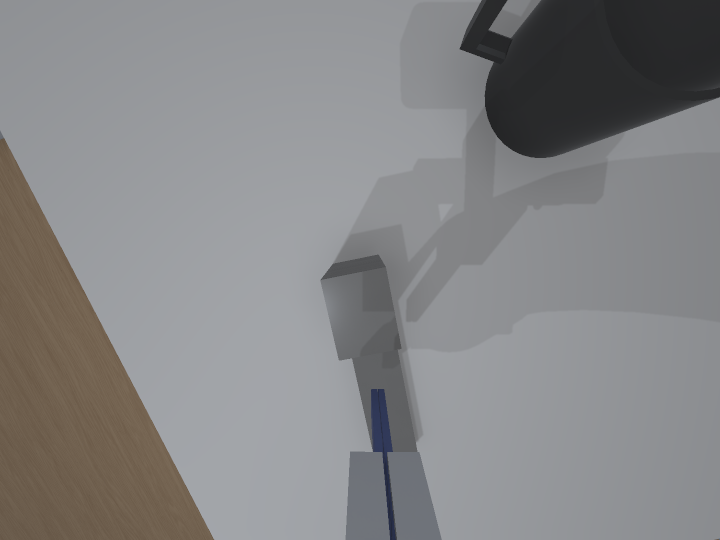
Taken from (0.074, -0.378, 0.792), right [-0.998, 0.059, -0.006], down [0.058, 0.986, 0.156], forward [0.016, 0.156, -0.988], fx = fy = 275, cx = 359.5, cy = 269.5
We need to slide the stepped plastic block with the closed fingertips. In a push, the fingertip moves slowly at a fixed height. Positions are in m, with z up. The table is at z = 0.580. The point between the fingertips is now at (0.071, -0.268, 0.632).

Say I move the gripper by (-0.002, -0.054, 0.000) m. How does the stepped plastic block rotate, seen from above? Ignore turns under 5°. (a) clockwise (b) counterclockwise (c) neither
c

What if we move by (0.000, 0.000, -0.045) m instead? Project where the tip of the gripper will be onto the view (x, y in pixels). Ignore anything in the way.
(373, 365)

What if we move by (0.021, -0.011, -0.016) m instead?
(345, 373)

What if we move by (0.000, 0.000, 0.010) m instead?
(378, 410)

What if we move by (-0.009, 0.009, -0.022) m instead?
(389, 392)

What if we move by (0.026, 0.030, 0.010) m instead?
(338, 456)

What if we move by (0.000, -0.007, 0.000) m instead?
(376, 390)

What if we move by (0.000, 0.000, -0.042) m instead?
(374, 367)

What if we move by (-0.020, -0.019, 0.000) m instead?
(408, 370)
